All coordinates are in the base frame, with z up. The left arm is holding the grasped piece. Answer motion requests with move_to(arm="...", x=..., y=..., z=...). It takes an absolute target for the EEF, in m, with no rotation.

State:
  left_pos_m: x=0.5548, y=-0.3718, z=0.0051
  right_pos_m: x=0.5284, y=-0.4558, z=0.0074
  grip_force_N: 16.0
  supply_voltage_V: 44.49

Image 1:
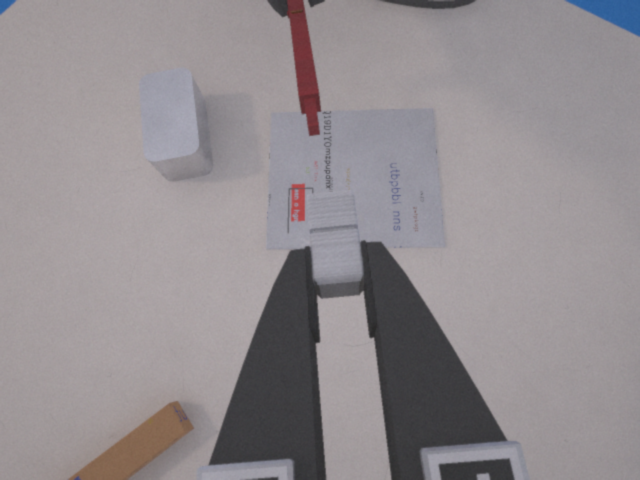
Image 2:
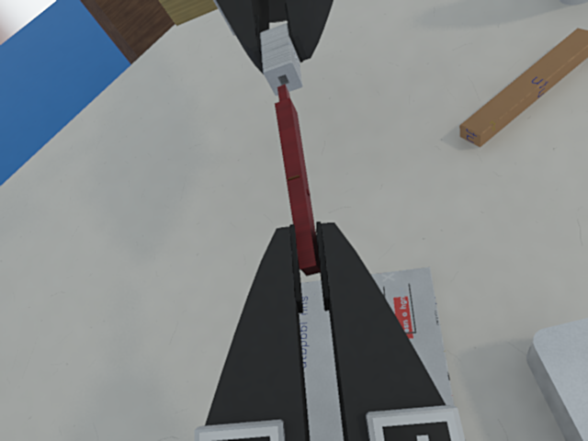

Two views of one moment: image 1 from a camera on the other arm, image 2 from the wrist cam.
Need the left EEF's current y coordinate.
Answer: -0.3718 m
